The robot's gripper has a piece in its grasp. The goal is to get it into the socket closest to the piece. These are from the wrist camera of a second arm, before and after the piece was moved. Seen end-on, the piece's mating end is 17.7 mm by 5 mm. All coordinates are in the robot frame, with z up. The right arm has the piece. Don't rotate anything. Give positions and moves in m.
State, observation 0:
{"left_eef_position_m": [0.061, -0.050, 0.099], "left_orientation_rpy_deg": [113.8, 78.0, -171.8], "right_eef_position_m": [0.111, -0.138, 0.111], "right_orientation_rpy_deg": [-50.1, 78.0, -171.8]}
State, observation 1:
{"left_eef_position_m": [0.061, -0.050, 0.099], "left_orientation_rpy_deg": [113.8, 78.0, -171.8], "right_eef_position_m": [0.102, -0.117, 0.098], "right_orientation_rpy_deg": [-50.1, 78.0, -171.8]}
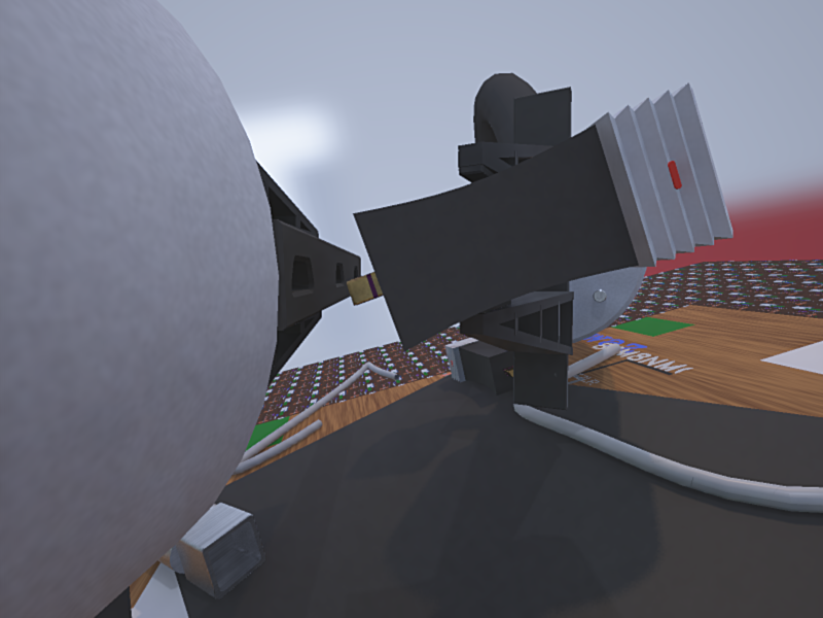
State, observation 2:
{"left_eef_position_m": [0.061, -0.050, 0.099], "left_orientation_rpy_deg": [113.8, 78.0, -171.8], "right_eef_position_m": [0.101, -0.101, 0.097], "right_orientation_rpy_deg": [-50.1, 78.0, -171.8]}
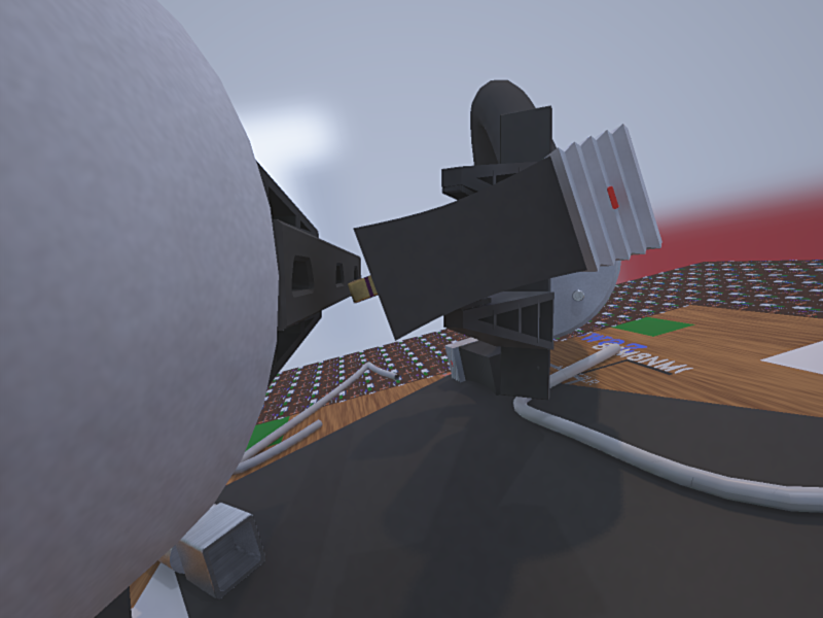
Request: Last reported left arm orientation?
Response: [113.8, 78.0, -171.8]
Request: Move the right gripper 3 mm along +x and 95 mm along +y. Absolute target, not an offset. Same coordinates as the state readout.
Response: [0.104, -0.006, 0.097]
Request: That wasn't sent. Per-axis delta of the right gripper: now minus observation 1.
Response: [-0.001, 0.016, -0.001]
